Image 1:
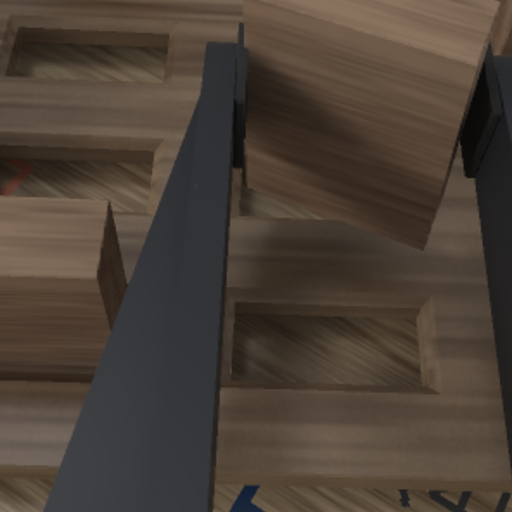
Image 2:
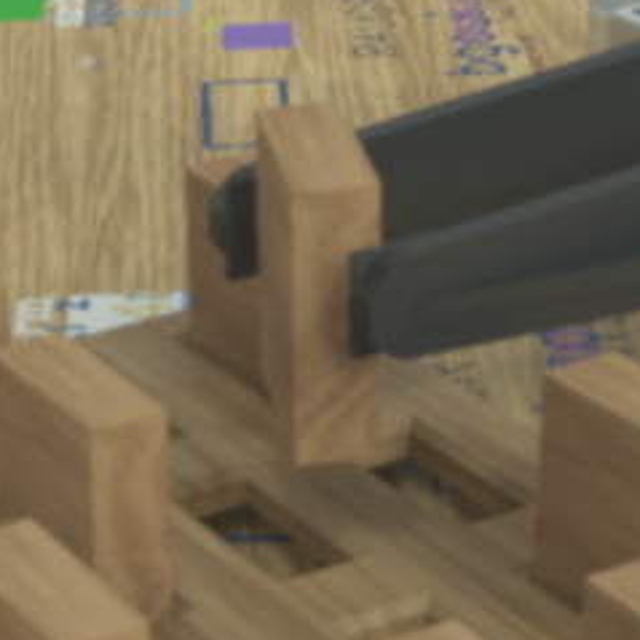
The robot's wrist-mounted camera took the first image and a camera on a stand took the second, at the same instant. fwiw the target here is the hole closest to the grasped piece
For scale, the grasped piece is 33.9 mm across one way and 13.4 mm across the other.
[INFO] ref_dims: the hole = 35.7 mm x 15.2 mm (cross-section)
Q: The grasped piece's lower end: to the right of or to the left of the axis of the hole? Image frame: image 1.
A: Right
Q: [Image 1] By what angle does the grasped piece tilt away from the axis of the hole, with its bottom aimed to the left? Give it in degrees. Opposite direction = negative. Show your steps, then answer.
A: Bottom at (345, 190)
30 mm back along its center line: (360, 83)
If it were straight, that would be at (367, 88)
The difference has a component of 7.8 px to the left
At about 6.38 px/mm, that's 7.8 / 6.38 = 1.2 mm
Its top leans asin(1.2 / 30) = 2° that way, so its bottom points to the right
Final answer: -2
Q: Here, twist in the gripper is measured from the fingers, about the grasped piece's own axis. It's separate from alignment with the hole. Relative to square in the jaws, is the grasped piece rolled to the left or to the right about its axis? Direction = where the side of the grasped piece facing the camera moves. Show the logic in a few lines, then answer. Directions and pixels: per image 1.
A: Across its bottom, its midline runs from (261, 160) to (434, 221)
Square in the fingers, that would run from (253, 188) to (437, 192)
So it's rolled about 22° to the left
Final answer: Left
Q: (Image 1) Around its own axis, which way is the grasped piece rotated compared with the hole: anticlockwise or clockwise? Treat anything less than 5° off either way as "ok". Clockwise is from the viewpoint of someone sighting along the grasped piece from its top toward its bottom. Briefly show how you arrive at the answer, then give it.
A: Across its bottom, its midline runs from (261, 160) to (434, 221)
Matched to the hole, that would run from (253, 188) to (437, 192)
So it's rolled about 22° clockwise
Final answer: Clockwise
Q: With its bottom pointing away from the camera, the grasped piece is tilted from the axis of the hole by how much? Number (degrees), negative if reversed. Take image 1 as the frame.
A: -2
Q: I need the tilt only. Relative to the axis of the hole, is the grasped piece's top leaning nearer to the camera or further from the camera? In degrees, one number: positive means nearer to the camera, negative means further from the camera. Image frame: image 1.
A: -2
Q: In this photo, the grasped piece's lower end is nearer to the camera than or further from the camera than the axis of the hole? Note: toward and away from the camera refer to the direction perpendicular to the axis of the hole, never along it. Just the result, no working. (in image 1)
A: Nearer
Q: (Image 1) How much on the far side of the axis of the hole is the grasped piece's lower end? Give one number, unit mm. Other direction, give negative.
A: -11.2
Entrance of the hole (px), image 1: (326, 183)
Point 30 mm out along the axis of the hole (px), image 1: (342, 93)
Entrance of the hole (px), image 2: (263, 519)
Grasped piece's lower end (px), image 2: (317, 413)
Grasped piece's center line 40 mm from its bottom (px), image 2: (315, 192)
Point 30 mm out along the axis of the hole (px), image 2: (261, 357)
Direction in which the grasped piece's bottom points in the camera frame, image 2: [0.09, 0.85, 0.53]
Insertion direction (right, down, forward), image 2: [0.07, 0.87, 0.49]
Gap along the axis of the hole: 16.0 mm
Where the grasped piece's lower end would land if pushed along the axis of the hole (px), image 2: (316, 497)
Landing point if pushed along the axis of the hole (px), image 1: (336, 233)
